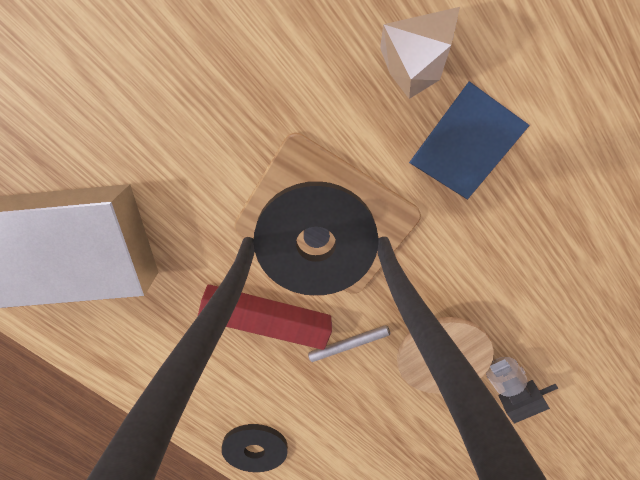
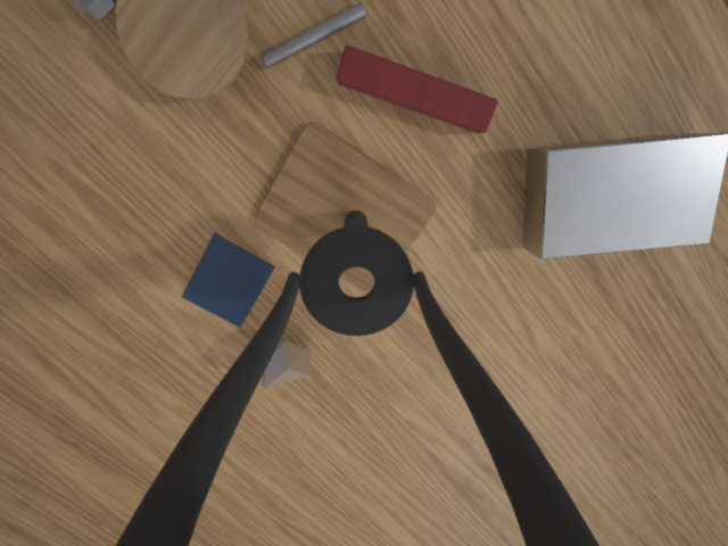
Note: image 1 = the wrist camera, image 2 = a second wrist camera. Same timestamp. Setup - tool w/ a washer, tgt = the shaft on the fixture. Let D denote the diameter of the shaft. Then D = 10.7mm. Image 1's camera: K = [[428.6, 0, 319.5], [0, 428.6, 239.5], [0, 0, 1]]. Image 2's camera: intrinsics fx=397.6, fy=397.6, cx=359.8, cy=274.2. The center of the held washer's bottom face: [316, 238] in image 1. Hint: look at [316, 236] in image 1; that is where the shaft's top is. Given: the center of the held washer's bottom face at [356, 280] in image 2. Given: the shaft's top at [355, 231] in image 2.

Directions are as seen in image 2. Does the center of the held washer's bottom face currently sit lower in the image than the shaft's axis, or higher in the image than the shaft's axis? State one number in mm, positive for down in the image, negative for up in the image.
12.5
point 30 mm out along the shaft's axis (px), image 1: [316, 277]
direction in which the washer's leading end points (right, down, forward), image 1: [-0.01, -0.47, 0.88]
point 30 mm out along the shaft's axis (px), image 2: [355, 251]
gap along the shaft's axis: 25.1 mm
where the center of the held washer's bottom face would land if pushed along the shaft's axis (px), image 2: [356, 260]
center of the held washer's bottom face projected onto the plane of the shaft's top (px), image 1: [315, 208]
